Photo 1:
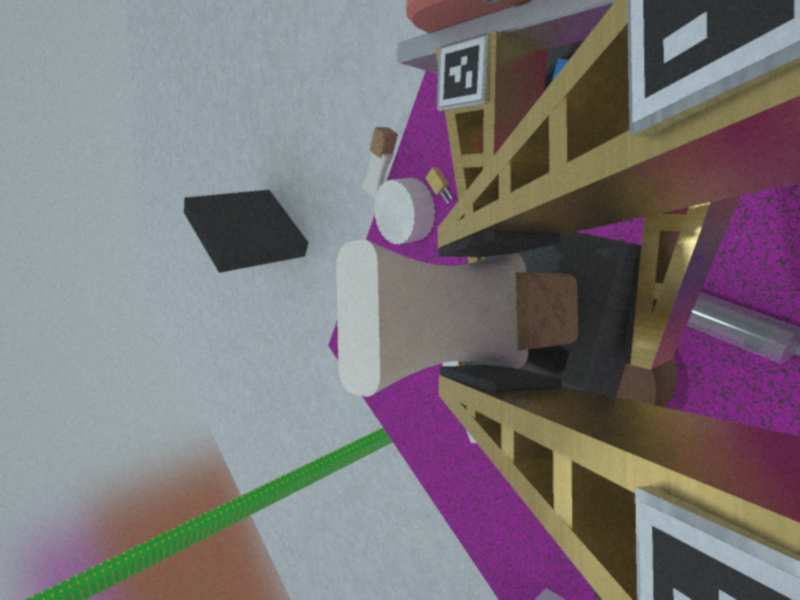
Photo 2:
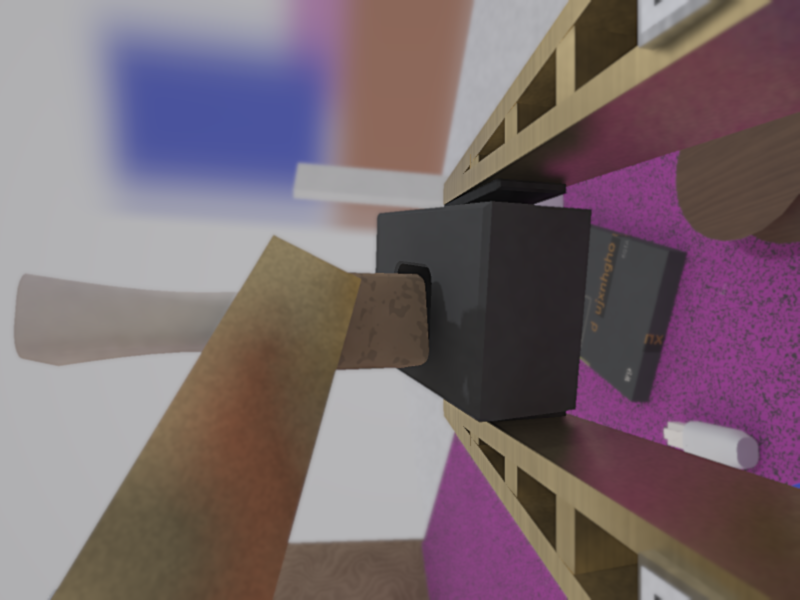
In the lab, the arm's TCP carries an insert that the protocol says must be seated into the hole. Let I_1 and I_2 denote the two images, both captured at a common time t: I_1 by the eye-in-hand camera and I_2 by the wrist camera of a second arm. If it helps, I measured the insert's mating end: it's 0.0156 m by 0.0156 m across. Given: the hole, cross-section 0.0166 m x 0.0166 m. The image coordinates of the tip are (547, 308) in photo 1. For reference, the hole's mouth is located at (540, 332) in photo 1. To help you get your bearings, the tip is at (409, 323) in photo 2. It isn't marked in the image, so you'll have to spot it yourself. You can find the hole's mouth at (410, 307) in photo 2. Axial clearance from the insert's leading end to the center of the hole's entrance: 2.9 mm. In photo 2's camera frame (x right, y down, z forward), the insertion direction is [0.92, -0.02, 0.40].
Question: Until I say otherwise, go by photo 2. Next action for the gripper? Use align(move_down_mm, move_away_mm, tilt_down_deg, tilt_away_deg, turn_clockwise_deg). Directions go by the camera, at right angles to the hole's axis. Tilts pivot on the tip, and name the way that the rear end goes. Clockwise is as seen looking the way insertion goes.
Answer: align(-3.0, 6.1, 2, -2, 17)

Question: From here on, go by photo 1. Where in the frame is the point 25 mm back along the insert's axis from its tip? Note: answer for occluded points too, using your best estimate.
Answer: (479, 312)

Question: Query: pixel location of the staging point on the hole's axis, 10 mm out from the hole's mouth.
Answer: (517, 333)

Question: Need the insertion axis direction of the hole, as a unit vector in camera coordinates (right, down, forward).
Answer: [0.72, 0.01, 0.69]

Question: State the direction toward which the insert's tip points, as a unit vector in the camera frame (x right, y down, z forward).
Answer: [0.74, -0.01, 0.67]

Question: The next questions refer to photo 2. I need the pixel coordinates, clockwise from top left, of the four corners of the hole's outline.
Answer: (395, 262), (431, 267), (427, 358), (392, 340)

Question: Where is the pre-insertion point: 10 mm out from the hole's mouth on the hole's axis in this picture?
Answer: (361, 308)

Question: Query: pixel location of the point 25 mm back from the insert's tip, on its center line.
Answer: (268, 323)

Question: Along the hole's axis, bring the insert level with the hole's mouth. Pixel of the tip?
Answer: (424, 322)

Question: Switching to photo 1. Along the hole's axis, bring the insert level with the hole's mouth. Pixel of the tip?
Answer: (554, 308)
